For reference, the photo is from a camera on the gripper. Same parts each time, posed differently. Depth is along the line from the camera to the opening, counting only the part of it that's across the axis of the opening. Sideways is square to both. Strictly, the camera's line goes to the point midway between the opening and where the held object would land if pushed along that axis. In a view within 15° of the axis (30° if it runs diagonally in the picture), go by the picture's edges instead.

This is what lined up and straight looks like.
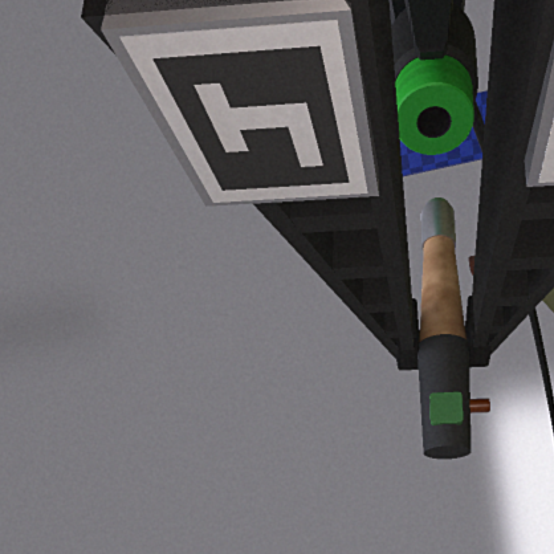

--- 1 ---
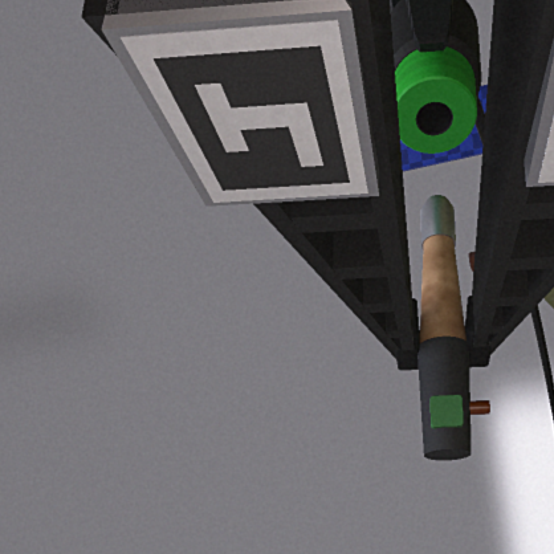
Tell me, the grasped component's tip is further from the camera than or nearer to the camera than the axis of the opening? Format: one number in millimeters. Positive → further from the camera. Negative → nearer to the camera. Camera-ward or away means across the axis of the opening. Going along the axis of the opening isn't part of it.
+5

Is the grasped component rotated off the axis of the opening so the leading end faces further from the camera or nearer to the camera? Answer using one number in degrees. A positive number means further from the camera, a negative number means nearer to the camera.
-2

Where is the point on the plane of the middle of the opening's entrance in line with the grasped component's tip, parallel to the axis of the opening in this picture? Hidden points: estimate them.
(434, 137)

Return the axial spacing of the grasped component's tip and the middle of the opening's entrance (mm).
18 mm

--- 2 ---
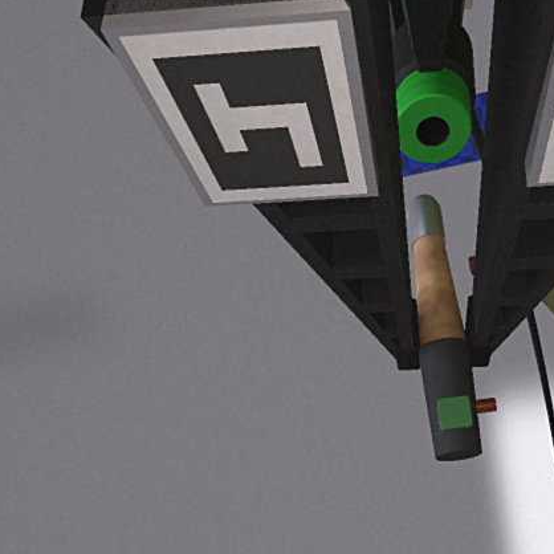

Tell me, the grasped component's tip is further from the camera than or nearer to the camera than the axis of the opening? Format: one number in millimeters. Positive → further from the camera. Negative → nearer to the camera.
-6

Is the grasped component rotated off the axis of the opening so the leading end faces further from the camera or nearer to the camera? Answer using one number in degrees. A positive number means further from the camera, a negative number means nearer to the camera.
-4

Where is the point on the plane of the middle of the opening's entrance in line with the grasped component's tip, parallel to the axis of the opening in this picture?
(419, 110)

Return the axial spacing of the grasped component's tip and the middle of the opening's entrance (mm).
26 mm

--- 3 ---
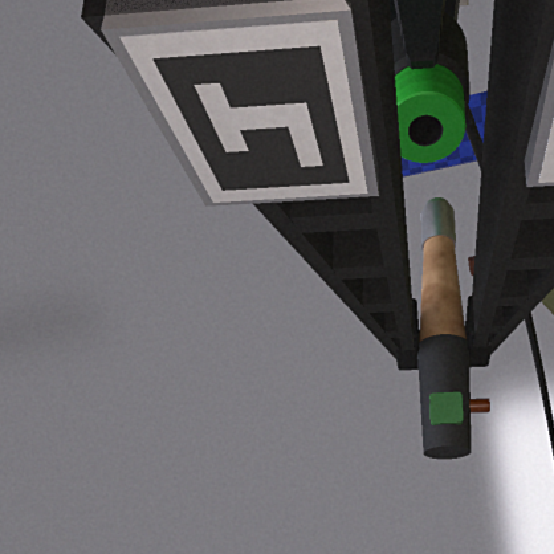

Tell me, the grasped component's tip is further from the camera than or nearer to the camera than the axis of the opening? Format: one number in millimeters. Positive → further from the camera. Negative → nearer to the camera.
0

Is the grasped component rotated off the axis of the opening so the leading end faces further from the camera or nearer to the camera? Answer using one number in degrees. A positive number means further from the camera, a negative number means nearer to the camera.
0

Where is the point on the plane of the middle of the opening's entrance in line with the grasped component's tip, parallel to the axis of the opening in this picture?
(434, 129)

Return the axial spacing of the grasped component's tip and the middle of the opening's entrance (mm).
21 mm

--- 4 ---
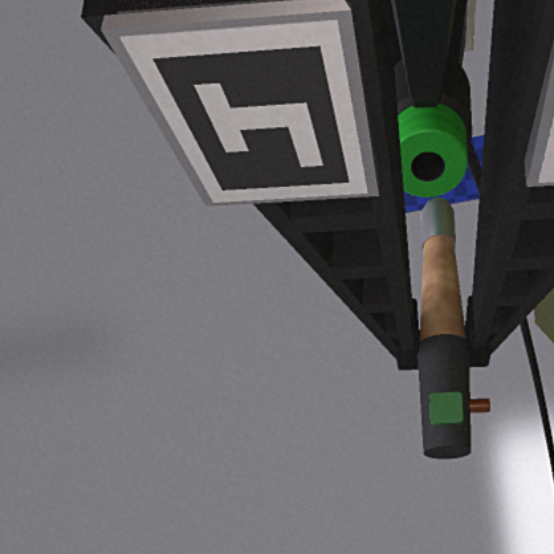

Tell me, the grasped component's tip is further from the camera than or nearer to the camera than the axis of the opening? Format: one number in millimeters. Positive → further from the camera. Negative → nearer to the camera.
-3

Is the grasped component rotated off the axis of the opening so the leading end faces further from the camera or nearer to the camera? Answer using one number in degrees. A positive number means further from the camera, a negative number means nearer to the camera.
-3

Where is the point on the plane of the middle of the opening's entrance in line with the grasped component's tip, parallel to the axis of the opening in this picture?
(436, 154)

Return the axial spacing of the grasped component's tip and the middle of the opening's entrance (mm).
15 mm

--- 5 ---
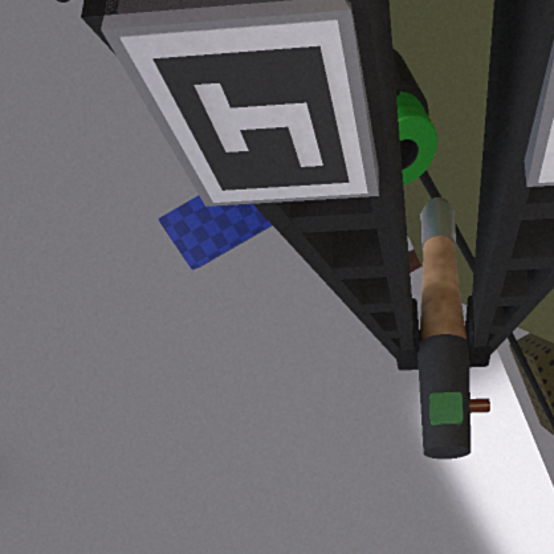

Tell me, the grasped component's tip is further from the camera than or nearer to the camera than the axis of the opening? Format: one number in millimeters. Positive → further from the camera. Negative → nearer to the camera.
-4

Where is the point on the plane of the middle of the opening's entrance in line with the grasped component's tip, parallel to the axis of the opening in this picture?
(401, 138)

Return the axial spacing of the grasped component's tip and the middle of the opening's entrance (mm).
22 mm

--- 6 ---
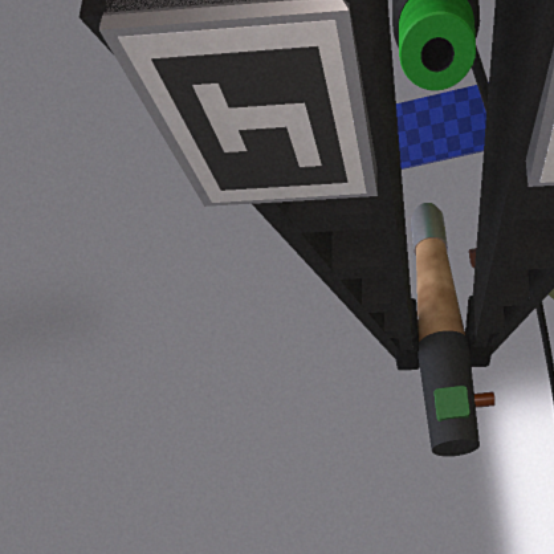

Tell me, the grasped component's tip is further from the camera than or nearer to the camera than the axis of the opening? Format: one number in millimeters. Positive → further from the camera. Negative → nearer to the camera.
+1

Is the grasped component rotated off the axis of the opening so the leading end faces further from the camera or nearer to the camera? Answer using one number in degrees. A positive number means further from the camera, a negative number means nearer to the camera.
+3

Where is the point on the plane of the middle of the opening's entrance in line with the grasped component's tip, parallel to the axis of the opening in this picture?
(421, 62)

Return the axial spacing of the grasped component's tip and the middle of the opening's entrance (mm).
44 mm
